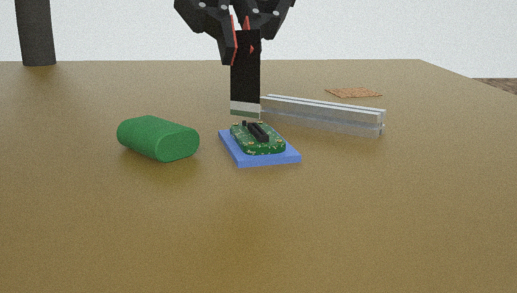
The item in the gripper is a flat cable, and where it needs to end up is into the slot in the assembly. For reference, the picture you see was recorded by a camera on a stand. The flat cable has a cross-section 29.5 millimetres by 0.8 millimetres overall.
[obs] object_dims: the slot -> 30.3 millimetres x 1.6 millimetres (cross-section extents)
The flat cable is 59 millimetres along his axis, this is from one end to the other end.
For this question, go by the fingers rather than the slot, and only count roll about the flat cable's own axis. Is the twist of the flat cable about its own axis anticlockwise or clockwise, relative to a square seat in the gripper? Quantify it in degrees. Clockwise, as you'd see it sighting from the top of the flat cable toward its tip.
29.5° anticlockwise
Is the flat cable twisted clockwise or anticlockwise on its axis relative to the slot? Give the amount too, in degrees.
30.1° anticlockwise
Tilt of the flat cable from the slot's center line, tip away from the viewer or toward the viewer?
toward
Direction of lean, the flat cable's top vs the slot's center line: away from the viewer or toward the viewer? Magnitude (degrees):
6.9° away
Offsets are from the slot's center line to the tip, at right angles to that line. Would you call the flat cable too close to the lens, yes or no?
Yes
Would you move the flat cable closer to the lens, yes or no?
No
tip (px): (244, 116)
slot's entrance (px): (257, 128)
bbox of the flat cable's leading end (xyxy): [230, 114, 259, 118]
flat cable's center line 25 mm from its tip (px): (244, 80)
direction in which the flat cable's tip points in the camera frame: [-0.01, 0.98, 0.20]
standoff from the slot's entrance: 12 mm
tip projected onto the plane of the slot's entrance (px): (244, 133)
